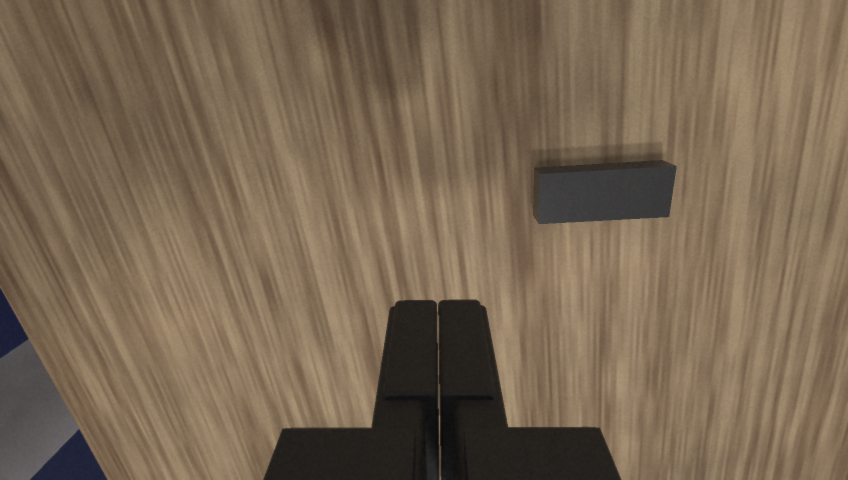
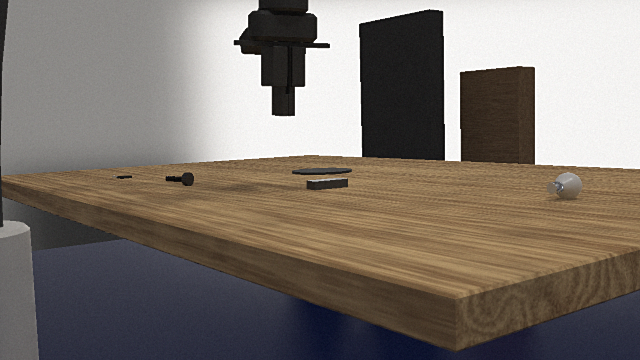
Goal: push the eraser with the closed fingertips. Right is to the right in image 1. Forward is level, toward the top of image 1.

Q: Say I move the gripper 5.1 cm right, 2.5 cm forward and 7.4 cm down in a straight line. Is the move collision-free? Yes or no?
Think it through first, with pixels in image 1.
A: Path of the gripper's tip: (438, 348) to (580, 168)
Height above the table: 9.4 cm to 2.0 cm
Nothing is in the way.
Answer: Yes
